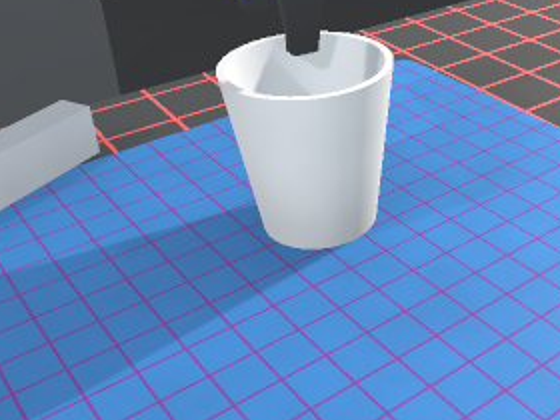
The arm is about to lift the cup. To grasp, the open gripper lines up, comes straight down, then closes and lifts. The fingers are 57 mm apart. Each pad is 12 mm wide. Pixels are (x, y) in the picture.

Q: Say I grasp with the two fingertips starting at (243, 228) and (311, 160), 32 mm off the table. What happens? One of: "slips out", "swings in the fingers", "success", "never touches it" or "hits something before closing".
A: success
